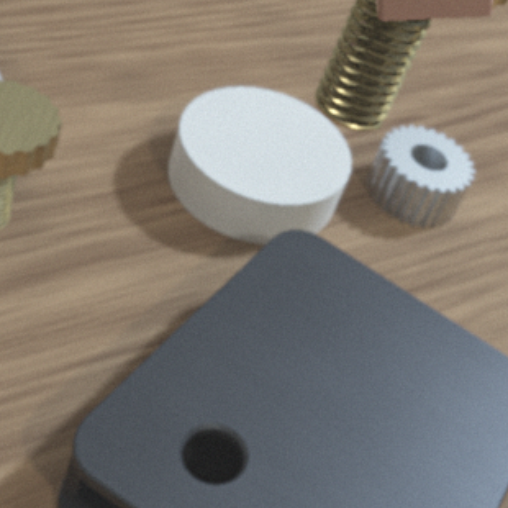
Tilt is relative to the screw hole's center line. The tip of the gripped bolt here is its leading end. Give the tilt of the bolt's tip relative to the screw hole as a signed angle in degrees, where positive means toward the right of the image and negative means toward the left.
-2°
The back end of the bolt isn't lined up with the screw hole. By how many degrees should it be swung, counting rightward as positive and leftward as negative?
-2°
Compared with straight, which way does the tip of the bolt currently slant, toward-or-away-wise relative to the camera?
Toward the camera
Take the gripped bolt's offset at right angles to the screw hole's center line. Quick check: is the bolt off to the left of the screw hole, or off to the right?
It's off to the left.
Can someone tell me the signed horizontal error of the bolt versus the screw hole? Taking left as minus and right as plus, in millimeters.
-1 mm
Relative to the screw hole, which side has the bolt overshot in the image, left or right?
Left
